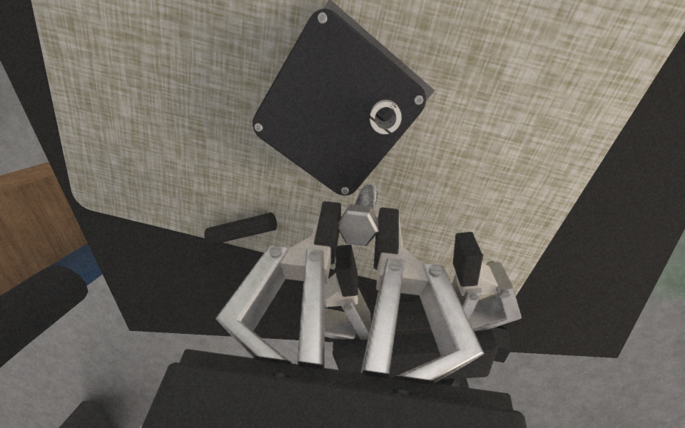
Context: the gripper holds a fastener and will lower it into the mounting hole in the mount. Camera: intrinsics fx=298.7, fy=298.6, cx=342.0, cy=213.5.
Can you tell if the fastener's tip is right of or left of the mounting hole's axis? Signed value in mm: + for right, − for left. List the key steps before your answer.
Tip at (369, 192), mounting hole at (385, 118)
Gap along the axis ≈ 1.6 mm
Pushed straight in, it lands at (369, 191)
Its miss has a component of 16.3 px left
Scale that way ≈ 1.91 px/mm
Offset = 16.3 / 1.91 = 8.5 mm
So: -8.5
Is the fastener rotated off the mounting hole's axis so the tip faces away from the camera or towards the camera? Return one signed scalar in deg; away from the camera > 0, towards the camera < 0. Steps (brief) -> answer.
If it were straight, the fastener would be seen about 22° from end-on
It's seen about 21° from end-on
Its tail end leans 22 - 21 = 1° towards the camera, so its tip points away from the camera
So: 1
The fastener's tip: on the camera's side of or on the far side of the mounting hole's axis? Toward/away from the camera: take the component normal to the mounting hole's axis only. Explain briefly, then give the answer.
Tip at (369, 192), mounting hole at (385, 118)
Gap along the axis ≈ 1.6 mm
Pushed straight in, it lands at (369, 191)
Its miss has a component of 72.0 px away from the camera
Scale that way ≈ 1.87 px/mm
Offset = 72.0 / 1.87 = 38.5 mm
So: far side
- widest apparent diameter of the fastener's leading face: 17 px
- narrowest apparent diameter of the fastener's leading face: 16 px
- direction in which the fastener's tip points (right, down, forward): [0.20, -0.41, 0.89]
